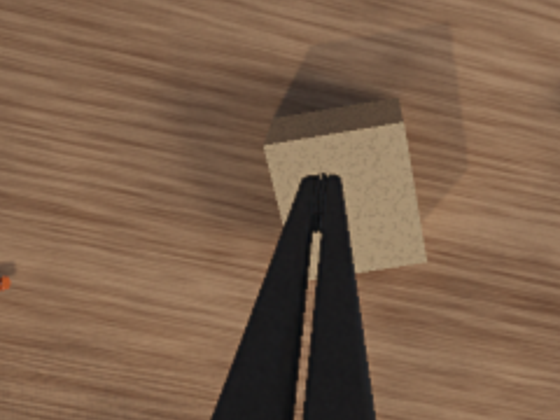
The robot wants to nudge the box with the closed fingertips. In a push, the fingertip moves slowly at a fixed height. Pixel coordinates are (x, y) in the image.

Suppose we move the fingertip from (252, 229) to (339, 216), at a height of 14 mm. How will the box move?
It slides, and turns counterclockwise by about 20° (seen from above).
